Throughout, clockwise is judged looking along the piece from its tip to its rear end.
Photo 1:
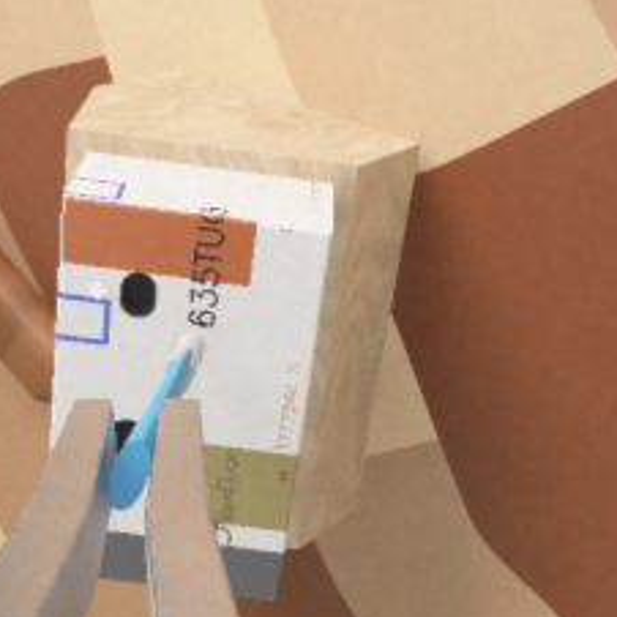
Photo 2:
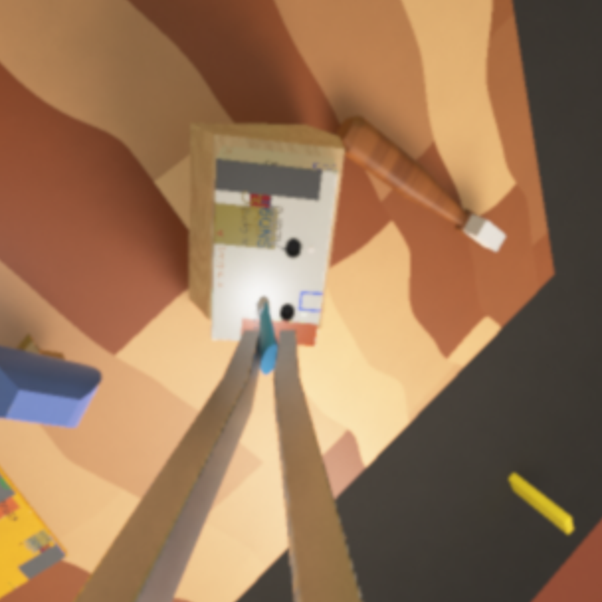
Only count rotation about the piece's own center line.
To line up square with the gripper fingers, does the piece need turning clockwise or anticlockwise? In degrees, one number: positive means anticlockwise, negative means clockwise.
-20
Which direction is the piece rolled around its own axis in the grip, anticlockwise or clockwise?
Anticlockwise
